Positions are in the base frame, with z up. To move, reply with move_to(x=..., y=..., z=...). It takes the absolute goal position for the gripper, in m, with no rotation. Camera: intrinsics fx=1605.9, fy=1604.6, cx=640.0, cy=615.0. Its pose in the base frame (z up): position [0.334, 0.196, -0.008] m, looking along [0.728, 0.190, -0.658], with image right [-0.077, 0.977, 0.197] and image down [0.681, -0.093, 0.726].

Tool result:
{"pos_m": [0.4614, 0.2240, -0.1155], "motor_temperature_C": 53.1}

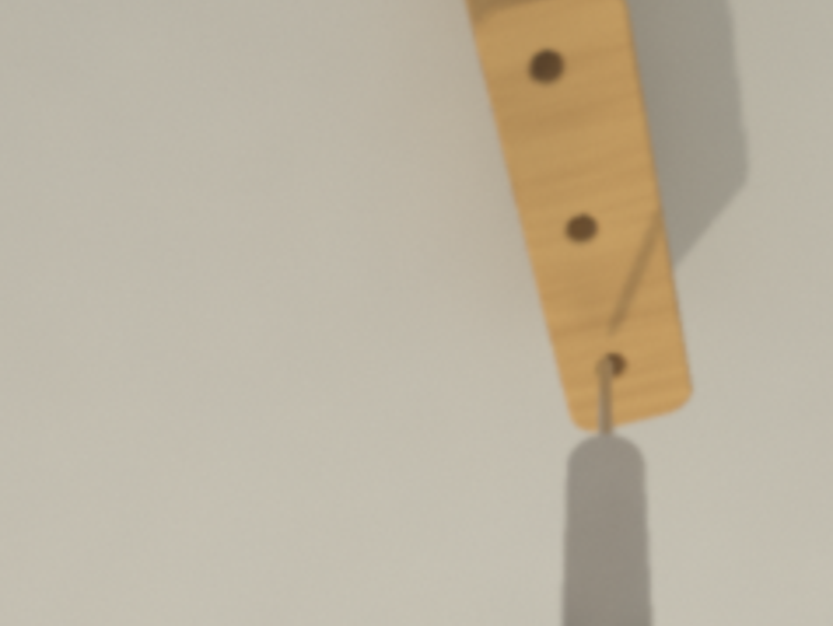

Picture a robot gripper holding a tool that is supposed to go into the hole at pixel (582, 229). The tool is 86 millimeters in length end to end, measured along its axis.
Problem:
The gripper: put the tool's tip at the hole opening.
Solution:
move_to(x=0.4414, y=0.2200, z=-0.1174)
